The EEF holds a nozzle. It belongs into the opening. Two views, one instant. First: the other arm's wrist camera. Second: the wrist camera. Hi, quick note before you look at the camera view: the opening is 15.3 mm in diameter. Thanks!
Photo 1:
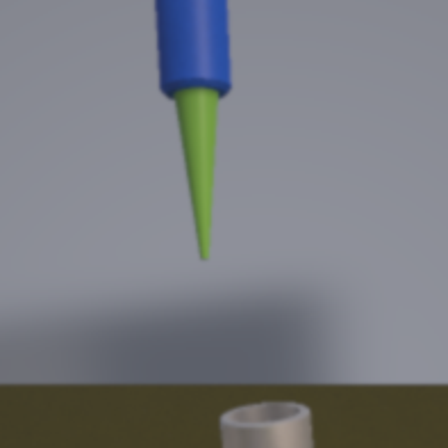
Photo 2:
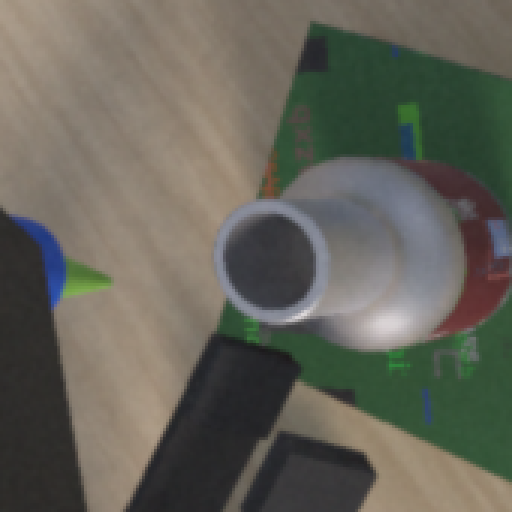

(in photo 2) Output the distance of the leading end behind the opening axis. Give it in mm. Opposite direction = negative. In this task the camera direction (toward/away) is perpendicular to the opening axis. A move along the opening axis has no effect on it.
11.0

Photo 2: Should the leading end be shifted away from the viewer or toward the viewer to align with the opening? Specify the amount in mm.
Toward, 11.0 mm

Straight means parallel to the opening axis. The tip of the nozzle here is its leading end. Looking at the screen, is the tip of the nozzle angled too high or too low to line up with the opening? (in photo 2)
Too low

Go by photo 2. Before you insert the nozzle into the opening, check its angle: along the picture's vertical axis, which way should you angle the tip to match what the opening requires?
Up

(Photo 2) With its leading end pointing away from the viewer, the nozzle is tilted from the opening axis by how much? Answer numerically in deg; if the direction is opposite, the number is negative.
7

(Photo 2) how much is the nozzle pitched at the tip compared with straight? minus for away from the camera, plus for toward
-7°

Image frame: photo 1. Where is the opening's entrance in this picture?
(264, 413)

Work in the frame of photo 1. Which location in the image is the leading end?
(204, 258)

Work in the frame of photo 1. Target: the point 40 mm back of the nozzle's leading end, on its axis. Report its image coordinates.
(193, 39)

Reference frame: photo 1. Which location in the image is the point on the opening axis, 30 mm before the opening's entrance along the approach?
(250, 269)

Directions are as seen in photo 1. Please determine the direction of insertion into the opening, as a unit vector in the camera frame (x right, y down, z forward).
[0.10, 0.96, 0.27]

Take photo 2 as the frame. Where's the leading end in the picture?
(107, 281)

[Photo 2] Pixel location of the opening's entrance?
(269, 260)

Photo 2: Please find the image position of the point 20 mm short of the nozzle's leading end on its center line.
(52, 275)

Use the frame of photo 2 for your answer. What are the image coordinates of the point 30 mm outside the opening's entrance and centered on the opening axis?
(187, 268)

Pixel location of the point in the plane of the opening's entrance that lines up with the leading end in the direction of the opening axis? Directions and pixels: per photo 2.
(205, 272)

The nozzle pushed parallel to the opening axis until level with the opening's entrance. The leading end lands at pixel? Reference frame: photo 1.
(223, 425)
